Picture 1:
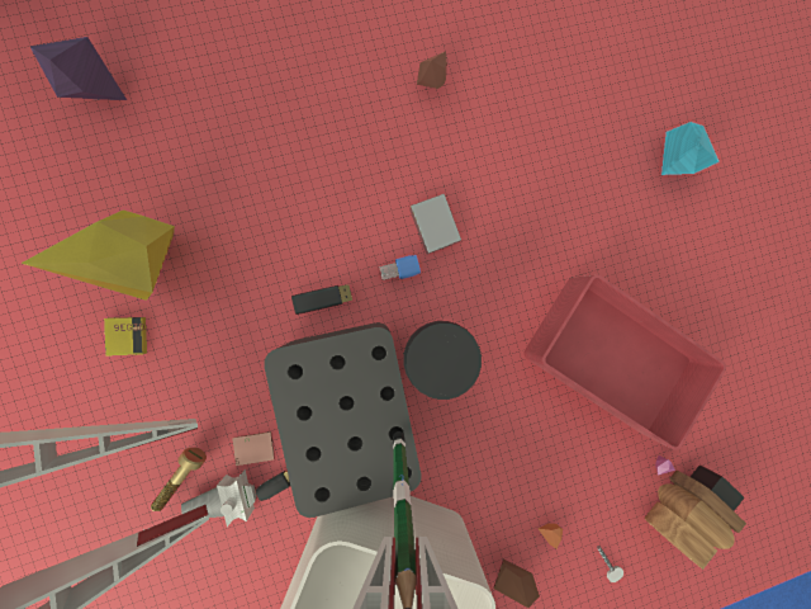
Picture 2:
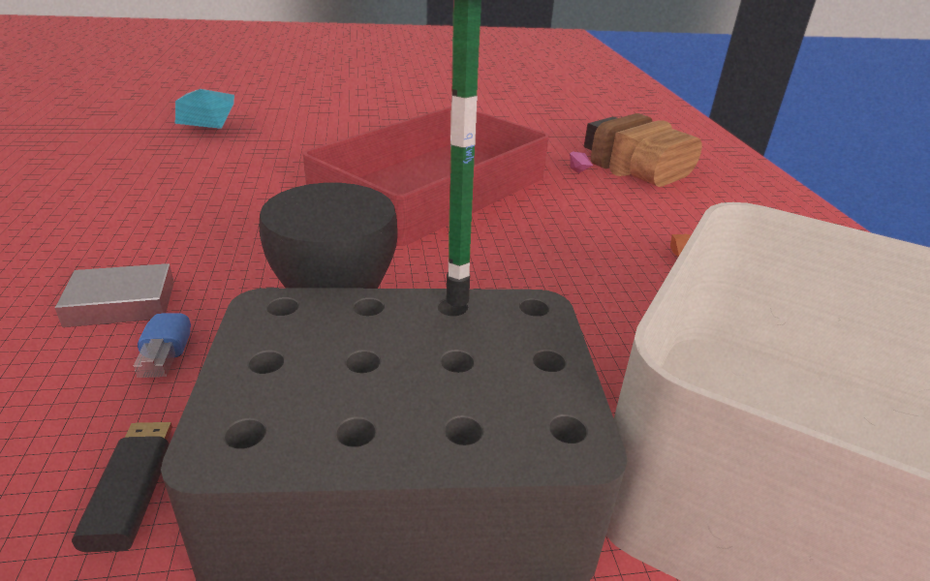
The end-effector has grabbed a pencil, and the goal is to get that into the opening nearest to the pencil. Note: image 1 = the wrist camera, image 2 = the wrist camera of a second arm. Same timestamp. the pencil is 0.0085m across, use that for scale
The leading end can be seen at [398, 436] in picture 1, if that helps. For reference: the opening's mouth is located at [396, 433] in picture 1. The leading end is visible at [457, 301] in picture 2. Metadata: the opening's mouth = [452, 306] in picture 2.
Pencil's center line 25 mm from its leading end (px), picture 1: [399, 453]
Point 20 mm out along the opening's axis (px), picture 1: [397, 446]
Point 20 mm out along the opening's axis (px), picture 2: [454, 260]
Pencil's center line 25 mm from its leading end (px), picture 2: [459, 244]
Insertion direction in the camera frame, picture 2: [-0.05, 0.83, 0.55]
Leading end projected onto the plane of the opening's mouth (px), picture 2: [457, 304]
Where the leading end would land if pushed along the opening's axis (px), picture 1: [398, 435]
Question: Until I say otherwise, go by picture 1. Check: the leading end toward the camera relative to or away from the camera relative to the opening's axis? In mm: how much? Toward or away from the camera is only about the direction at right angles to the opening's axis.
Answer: 1.8 mm away
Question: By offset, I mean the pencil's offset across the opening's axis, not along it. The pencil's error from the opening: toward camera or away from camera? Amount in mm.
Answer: Away from camera, 1.8 mm.
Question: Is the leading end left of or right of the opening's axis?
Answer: Right
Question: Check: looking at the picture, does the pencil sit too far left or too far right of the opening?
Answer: Too far right
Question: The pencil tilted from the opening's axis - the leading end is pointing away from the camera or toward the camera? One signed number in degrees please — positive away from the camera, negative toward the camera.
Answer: 1
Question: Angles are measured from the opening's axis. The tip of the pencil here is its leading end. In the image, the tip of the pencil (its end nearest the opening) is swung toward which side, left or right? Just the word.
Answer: right
